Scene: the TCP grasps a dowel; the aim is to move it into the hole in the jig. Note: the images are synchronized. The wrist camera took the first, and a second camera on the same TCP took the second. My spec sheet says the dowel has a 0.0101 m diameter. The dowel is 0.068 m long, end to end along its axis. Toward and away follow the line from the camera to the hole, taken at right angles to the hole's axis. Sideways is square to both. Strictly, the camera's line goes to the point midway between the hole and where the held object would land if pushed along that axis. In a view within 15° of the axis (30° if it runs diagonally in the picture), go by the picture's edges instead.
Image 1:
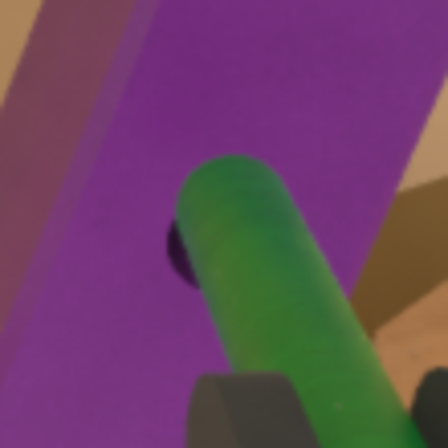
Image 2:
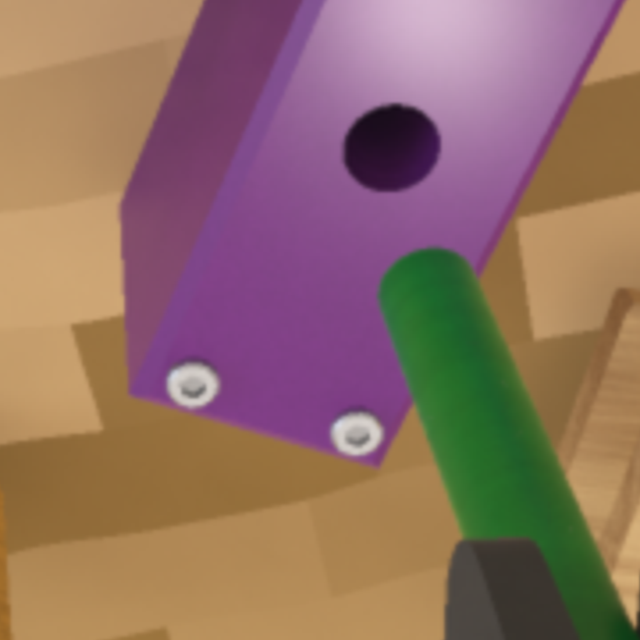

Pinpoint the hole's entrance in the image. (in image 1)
[219, 242]
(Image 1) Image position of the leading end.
[232, 208]
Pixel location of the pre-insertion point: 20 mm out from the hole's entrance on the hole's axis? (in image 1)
[261, 312]
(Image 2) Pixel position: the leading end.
[427, 291]
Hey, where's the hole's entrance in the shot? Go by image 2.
[391, 148]
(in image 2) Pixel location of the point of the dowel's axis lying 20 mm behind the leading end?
[472, 402]
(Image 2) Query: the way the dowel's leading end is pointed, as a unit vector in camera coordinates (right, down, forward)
[-0.08, -0.53, 0.84]
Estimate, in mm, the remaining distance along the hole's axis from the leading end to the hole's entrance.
15 mm
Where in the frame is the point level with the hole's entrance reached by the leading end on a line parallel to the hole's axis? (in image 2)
[405, 217]
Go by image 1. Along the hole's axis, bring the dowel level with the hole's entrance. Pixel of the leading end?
[201, 161]
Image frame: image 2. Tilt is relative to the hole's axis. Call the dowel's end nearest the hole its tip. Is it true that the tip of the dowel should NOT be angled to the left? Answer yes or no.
yes
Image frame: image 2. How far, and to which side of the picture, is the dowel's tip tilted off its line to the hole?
3° to the left
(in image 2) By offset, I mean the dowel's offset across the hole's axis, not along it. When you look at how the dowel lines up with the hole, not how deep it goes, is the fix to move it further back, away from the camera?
No
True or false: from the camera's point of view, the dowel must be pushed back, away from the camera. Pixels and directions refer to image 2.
False
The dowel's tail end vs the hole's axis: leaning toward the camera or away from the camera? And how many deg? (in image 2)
1° away
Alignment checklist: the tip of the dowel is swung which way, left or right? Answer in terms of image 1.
right
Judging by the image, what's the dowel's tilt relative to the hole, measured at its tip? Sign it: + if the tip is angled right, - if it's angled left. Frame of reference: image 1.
3°
